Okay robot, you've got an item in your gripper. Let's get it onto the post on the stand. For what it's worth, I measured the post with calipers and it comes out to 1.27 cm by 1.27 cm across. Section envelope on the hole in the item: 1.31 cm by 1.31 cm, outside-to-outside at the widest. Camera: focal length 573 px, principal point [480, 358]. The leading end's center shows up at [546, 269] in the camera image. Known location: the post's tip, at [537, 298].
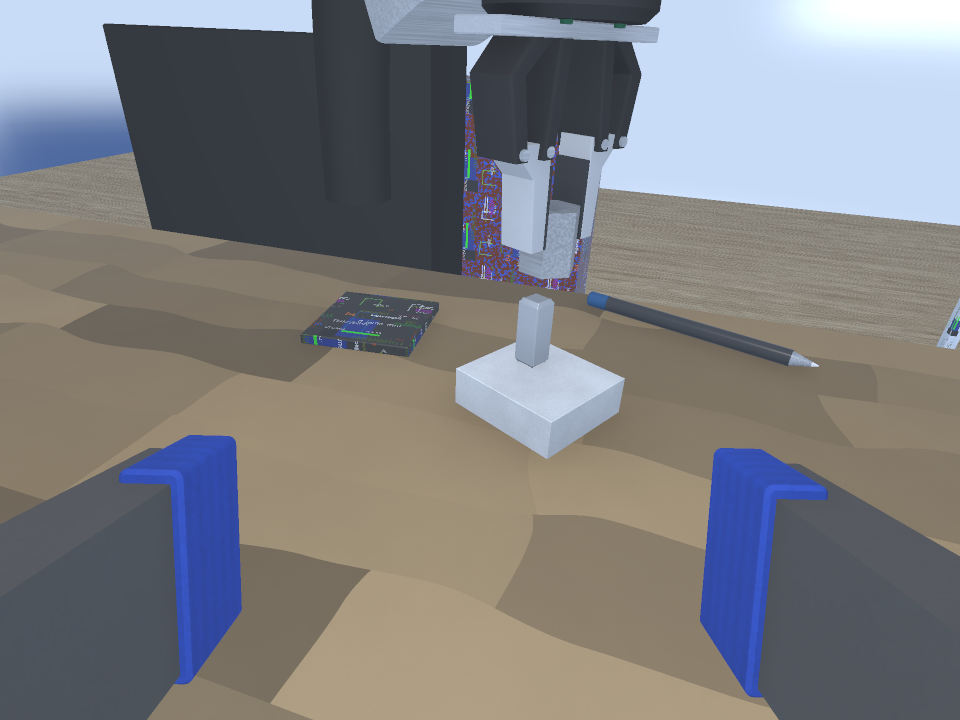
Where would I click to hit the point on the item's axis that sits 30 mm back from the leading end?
[552, 206]

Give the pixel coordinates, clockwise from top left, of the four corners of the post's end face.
[521, 297], [536, 292], [552, 298], [538, 304]

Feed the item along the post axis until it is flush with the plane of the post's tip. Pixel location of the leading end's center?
[543, 295]

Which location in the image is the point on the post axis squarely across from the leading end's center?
[539, 272]

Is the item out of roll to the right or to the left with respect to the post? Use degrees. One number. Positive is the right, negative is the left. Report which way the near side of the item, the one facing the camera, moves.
0.0

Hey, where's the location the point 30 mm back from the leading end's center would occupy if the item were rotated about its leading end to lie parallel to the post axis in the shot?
[552, 207]

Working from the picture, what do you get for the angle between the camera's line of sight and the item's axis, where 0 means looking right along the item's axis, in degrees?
70.4°

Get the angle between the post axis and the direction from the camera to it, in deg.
67.3°

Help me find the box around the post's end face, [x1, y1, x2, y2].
[521, 292, 552, 304]

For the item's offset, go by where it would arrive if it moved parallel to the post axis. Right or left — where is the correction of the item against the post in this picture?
Left

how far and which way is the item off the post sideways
2.9 mm right

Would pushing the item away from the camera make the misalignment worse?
Yes

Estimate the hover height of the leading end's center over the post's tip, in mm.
13.1 mm

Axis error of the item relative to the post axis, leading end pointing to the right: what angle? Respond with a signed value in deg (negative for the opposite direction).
0.1

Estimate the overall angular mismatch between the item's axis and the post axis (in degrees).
0.3°
